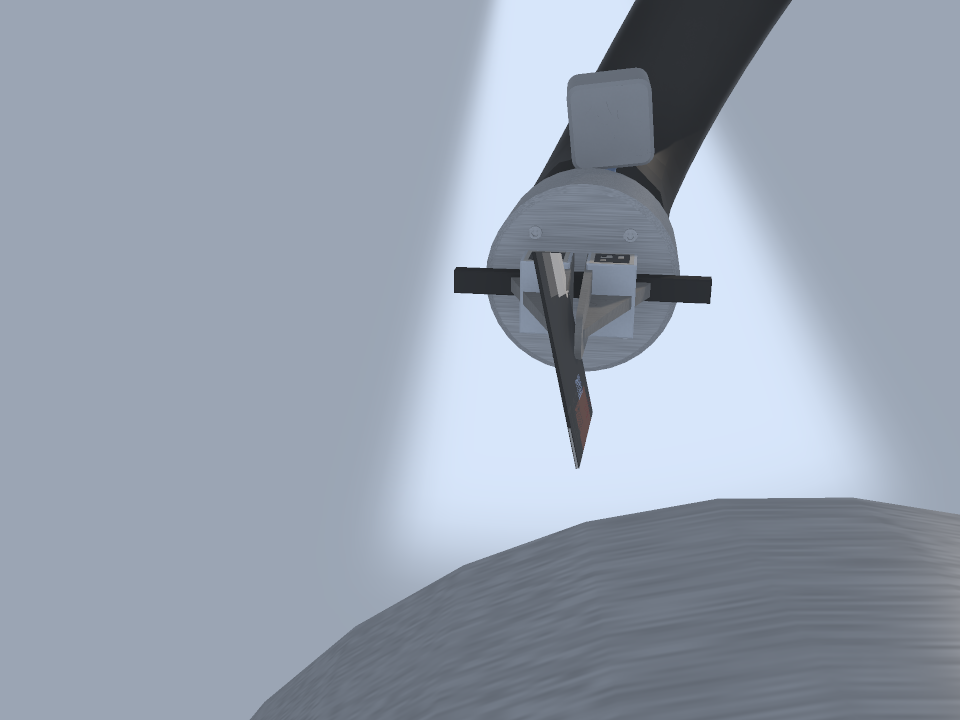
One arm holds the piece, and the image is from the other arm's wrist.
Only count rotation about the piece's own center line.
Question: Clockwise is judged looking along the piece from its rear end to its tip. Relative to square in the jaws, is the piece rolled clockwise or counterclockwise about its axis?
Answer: Clockwise
